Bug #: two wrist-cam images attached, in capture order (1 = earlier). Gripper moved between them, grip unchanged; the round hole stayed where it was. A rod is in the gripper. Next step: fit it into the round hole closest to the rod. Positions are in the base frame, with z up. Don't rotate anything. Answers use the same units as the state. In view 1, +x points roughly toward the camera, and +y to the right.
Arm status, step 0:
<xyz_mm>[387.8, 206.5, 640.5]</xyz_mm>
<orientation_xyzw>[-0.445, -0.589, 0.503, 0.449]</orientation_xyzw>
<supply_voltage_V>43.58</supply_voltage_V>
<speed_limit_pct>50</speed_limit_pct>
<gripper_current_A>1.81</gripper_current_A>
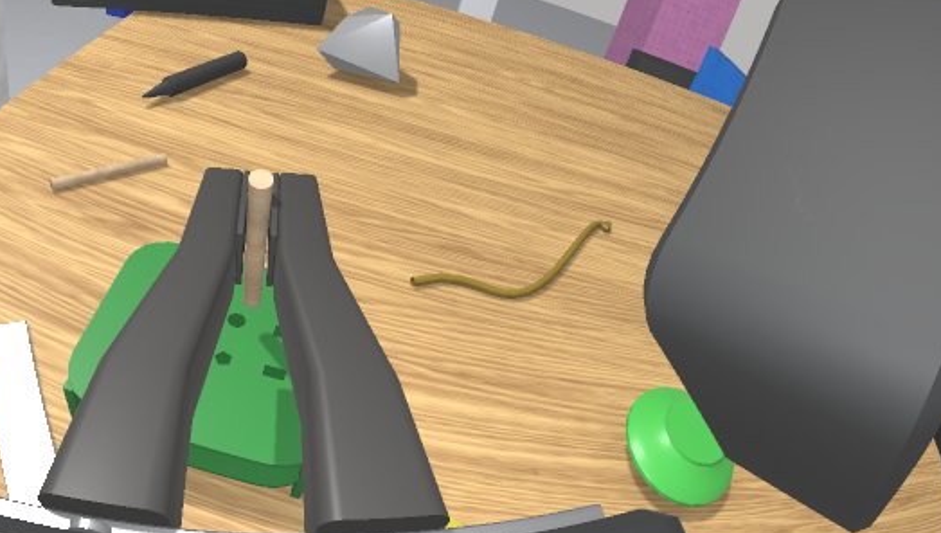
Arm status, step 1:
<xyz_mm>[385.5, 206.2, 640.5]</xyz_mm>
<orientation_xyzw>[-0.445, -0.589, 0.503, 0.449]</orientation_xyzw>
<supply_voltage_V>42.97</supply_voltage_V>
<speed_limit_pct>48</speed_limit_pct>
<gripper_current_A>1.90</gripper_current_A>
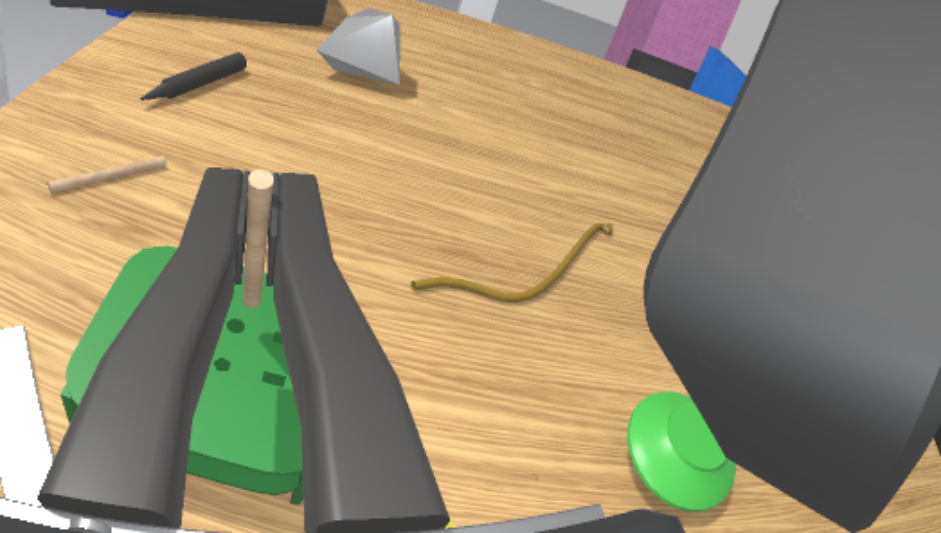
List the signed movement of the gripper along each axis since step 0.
[-2.3, -0.3, 0.0]
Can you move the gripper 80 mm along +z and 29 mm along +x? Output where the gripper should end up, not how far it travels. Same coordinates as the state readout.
[414.5, 206.2, 720.5]
